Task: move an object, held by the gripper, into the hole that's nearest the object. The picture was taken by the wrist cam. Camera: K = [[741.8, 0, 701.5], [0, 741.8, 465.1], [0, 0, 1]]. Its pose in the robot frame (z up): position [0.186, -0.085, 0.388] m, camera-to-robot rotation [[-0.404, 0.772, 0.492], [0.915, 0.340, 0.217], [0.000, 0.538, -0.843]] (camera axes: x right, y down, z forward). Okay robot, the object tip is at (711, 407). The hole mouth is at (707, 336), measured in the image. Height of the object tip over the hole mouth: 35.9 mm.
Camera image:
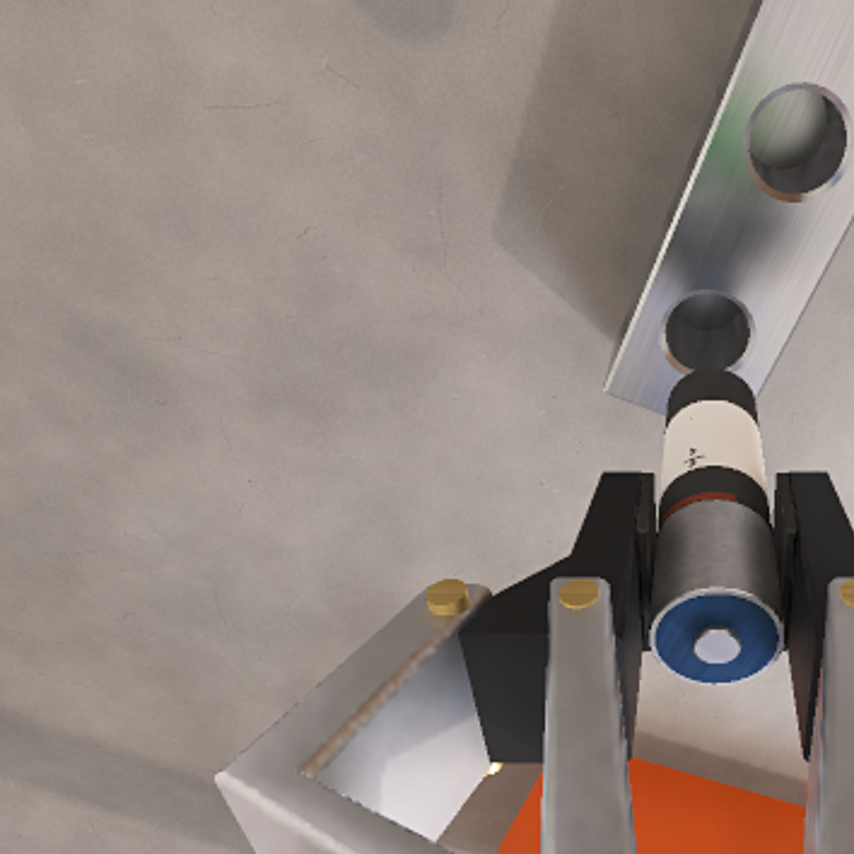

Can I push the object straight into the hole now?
Yes. It's lined up and straight, so push it straight in.
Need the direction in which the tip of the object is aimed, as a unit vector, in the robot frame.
[-0.01, 0.00, -1.00]
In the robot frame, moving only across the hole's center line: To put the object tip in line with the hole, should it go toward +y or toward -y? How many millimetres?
0.8 mm -y
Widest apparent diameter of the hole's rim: 85 px
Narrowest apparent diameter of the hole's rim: 79 px
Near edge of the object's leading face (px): (710, 367)
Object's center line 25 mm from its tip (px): (713, 474)
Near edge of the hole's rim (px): (706, 295)
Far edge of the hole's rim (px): (708, 375)
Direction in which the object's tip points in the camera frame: [0.00, -0.54, 0.84]
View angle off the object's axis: 28°
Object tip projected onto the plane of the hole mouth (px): (710, 339)
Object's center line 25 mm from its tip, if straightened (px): (713, 473)
